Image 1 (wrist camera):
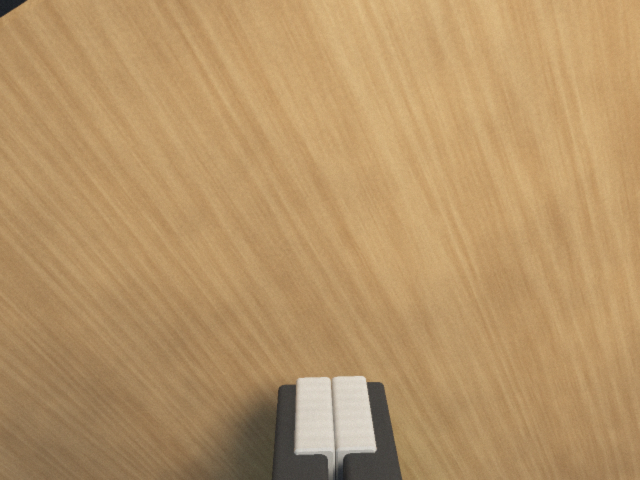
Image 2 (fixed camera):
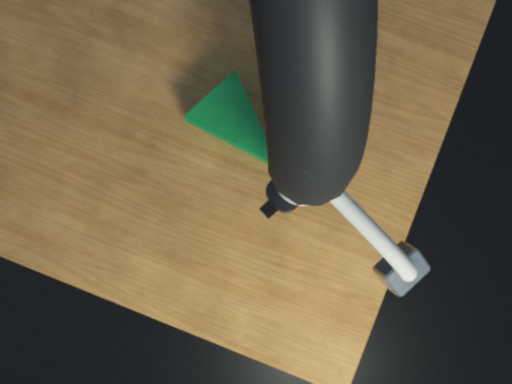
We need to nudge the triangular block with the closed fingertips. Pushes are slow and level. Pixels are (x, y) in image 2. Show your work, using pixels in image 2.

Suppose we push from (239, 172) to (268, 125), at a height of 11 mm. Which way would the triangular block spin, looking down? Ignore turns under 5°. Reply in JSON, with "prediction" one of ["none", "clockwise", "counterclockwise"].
Center of mass: (233, 119)
Looking along the push, its line passes 33 mm right of the center of mass.
Pushing on the right turns it counterclockwise.
Answer: {"prediction": "counterclockwise"}
